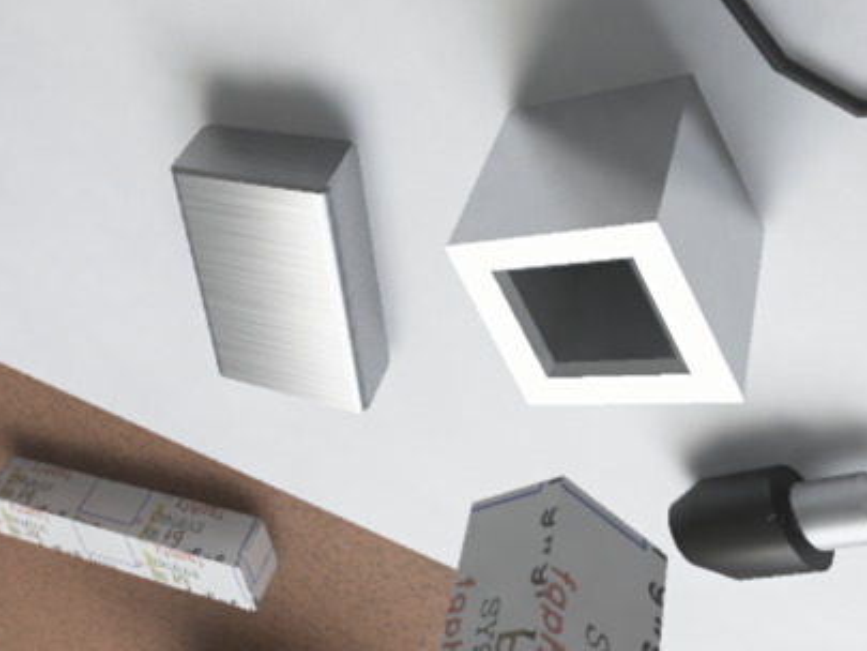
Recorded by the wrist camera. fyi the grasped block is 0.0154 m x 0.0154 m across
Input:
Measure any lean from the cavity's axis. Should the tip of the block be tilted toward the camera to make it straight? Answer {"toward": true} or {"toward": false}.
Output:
{"toward": false}

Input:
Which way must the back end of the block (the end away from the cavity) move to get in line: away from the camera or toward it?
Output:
Toward it

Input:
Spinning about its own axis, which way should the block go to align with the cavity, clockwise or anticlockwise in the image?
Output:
It should go clockwise.

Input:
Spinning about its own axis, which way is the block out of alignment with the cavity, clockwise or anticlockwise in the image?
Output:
It's out anticlockwise.

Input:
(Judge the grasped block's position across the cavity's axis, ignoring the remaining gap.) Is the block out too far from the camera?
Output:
Yes

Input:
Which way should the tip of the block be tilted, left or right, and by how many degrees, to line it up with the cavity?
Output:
Right, 4 degrees

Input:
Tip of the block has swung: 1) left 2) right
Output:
1
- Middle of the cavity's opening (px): (587, 320)
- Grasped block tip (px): (566, 524)
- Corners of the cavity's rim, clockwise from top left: (503, 277), (625, 266), (676, 366), (552, 370)
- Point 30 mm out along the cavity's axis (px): (540, 483)
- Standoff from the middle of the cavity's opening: 32.0 mm
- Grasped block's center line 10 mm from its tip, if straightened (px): (548, 593)
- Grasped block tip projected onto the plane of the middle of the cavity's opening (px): (612, 343)
